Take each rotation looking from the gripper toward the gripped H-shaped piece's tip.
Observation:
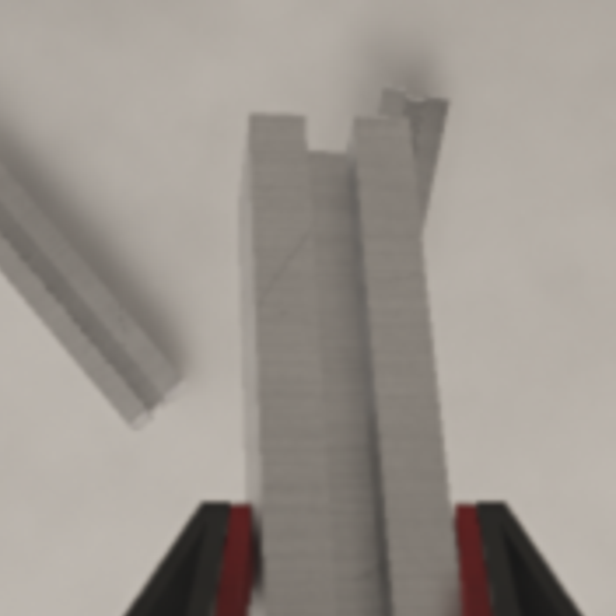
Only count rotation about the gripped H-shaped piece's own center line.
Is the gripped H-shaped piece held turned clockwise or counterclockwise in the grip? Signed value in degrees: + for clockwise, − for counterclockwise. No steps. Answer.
7
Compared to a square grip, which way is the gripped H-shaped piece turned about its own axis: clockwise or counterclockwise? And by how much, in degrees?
Clockwise, 7°
